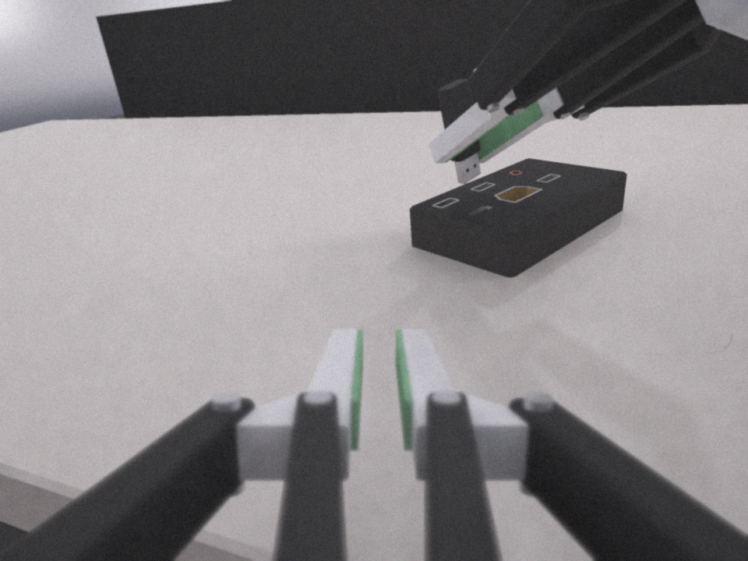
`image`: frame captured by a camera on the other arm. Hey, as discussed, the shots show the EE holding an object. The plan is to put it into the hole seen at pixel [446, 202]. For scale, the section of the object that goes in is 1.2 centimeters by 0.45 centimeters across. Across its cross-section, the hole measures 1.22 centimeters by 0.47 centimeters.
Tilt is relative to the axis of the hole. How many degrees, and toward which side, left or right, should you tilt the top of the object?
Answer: 9 degrees, right
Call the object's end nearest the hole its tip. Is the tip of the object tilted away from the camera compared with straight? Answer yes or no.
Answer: yes
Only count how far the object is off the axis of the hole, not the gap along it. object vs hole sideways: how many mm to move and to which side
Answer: 12 mm, left
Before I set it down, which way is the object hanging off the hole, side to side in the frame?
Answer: Right
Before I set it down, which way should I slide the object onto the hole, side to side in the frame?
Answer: Left
